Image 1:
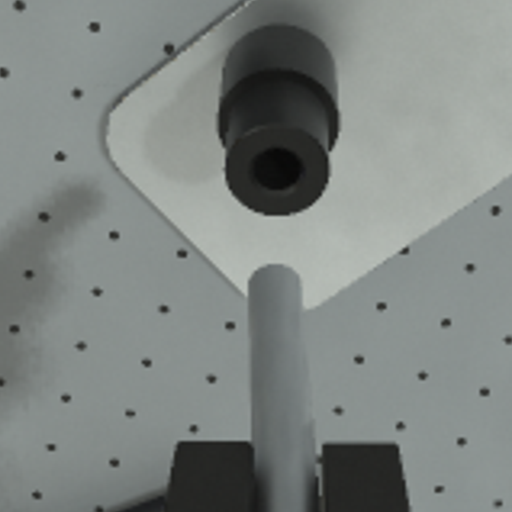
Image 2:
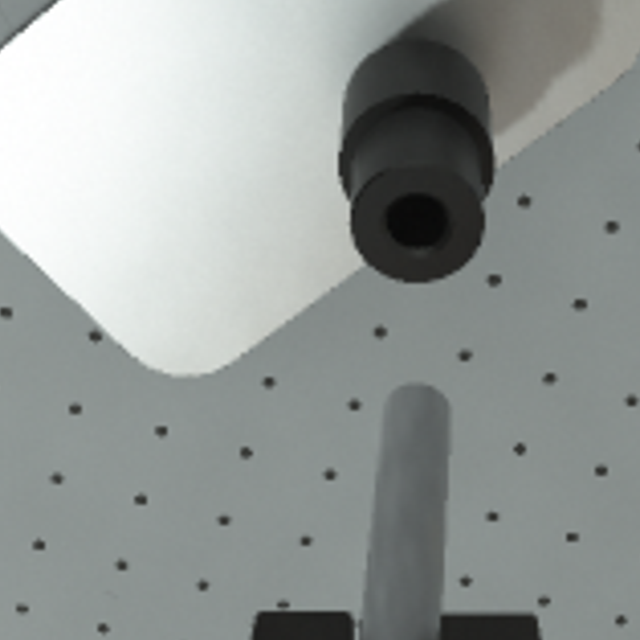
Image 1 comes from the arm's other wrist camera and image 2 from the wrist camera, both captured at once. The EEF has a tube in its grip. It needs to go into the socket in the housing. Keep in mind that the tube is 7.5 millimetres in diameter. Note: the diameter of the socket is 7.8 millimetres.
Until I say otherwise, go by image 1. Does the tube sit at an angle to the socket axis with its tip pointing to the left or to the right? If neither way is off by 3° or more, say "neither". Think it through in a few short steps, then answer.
Tip at (274,286)
30 mm back along its center line: (282,423)
If it were straight, that would be at (271,423)
The difference has a component of 11.0 px to the right
At about 8.33 px/mm, that's 11.0 / 8.33 = 1.3 mm
Its tail end leans asin(1.3 / 30) = 2° that way, so its tip points to the left
So: neither
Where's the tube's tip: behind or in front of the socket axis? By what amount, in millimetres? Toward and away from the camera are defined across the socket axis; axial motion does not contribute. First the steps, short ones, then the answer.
Image 1: tip at (274,286), socket at (277,171)
Image 2: tip at (416,412), socket at (417,224)
Let g be the gap along the axis, d the offset away from image 1's camera, and s the offset to the right in image 1
s ≈ 0.1 mm
In image 1 it looks 15.9 mm out along the axis: 0.48 g + 0.88 d = 15.9
In image 2 it looks 20.3 mm out along the axis: 0.46 g - 0.89 d - 0.03 s = 20.3
Solving: g = 38.5 mm, d = -2.9 mm
So: 2.9 mm in front
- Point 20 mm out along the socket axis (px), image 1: (275,235)
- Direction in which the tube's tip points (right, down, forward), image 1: [-0.05, -0.49, 0.87]
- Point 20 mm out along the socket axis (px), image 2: (417,303)
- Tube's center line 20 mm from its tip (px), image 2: (408,522)
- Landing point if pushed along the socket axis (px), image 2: (415,245)
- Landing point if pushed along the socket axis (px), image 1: (278,155)
